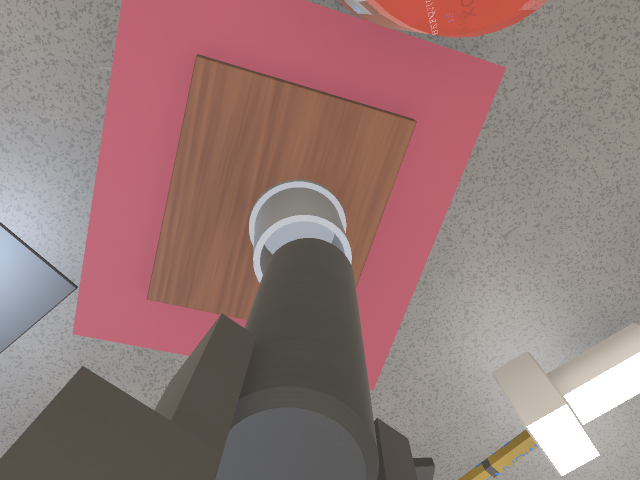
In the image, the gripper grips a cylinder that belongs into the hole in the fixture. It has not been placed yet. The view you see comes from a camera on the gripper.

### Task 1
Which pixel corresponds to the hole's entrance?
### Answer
(302,261)
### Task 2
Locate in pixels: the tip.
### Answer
(309,279)
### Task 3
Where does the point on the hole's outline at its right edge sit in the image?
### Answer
(345,254)
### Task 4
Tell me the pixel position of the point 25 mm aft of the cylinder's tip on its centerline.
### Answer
(305,315)
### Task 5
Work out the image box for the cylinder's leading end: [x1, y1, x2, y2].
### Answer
[271, 243, 347, 314]
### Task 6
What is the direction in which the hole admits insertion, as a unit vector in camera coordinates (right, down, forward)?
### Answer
[-0.09, -0.40, 0.91]
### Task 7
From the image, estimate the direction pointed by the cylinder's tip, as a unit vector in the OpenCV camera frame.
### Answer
[0.02, -0.28, 0.96]
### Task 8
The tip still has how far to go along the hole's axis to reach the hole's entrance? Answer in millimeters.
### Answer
11 mm
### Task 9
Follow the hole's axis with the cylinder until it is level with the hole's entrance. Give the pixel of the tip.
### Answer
(306,262)
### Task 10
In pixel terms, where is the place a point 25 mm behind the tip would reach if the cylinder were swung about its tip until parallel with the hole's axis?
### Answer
(317,327)
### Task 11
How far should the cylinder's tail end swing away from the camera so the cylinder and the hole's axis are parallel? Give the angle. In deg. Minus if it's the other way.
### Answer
8
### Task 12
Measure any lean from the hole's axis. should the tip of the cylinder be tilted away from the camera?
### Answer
no
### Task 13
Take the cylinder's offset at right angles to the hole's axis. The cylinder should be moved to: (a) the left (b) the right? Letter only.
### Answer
a
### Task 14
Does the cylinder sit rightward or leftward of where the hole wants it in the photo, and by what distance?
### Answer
Rightward, 1 mm
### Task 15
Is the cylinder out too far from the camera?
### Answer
Yes
